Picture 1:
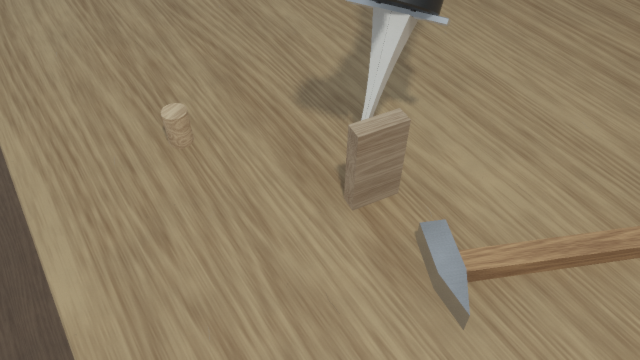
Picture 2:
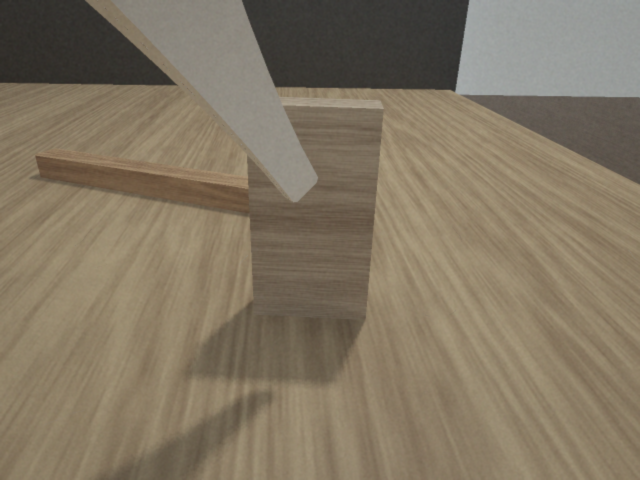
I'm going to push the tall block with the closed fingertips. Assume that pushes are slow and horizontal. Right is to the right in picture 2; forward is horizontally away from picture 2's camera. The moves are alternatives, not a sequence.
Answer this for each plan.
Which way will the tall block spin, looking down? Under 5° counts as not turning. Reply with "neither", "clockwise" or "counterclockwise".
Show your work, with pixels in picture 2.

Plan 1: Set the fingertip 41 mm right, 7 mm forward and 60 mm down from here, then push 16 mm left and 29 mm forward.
Center of mass: (312, 214)
Path: (391, 309) to (353, 275)
Looking along the push, its line passes 23 mm right of the center of mass.
Pushing on the right turns it counterclockwise.
Answer: counterclockwise

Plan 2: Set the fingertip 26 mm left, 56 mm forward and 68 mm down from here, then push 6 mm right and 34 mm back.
Center of mass: (312, 214)
Path: (259, 268) to (262, 304)
Looking along the push, its line passes 25 mm right of the center of mass.
Pushing on the right turns it counterclockwise.
Answer: counterclockwise
